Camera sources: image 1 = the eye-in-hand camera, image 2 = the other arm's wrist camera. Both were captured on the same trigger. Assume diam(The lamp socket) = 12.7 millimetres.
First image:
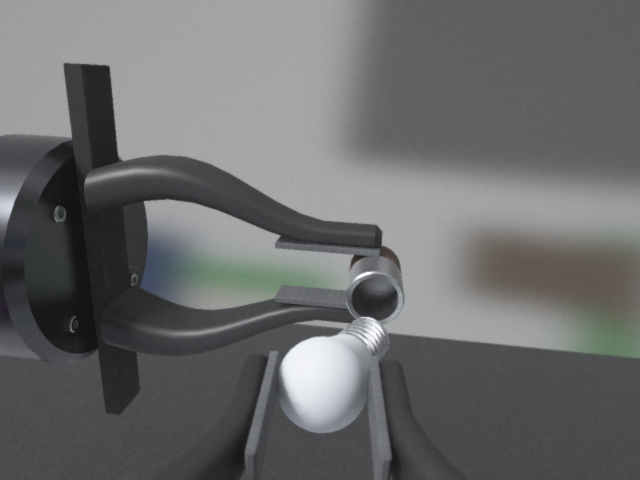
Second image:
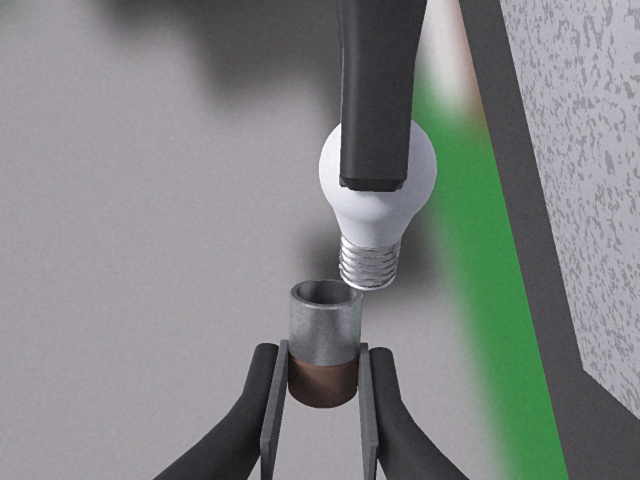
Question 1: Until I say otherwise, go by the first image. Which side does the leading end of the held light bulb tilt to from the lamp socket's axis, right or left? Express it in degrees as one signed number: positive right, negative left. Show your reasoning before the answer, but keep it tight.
Leading end at (369, 336)
30 mm back along its center line: (310, 395)
If it were straight, that would be at (367, 409)
The difference has a component of 57.4 px left
At about 4.78 px/mm, that's 57.4 / 4.78 = 12.0 mm
Its rear end leans asin(12.0 / 30) = 24° that way, so its leading end points right
So: 24
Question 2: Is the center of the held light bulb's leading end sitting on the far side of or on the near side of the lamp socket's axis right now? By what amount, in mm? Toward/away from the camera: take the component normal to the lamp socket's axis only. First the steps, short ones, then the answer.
The first image: leading end at (369, 336), lamp socket at (374, 299)
The second image: leading end at (367, 271), lamp socket at (326, 291)
Let g be the gap along the axis, d the offset away from the first image's camera, and s the offset to the right in the first image
s ≈ -1.3 mm
In the first image it looks 9.8 mm out along the axis: 0.42 g + 0.91 d + 0.01 s = 9.8
In the second image it looks 4.4 mm out along the axis: 0.92 g + 0.02 d + 0.39 s = 4.4
Solving: g = 5.2 mm, d = 8.4 mm
So: Far side, 8.4 mm
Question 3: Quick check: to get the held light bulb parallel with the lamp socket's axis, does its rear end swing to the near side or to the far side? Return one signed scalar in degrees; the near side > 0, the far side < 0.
-2
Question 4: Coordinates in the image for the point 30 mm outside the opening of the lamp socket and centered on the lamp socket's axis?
(374, 360)
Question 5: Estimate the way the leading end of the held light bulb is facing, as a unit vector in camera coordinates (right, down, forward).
[0.48, -0.25, 0.84]
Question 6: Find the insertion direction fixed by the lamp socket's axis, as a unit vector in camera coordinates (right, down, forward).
[0.09, -0.31, 0.95]
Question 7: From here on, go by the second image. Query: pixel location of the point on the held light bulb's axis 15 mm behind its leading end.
(372, 214)
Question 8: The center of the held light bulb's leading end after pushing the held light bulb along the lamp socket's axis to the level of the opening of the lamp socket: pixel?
(366, 295)
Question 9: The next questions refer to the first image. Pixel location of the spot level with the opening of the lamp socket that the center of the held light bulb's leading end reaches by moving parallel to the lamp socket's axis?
(369, 327)
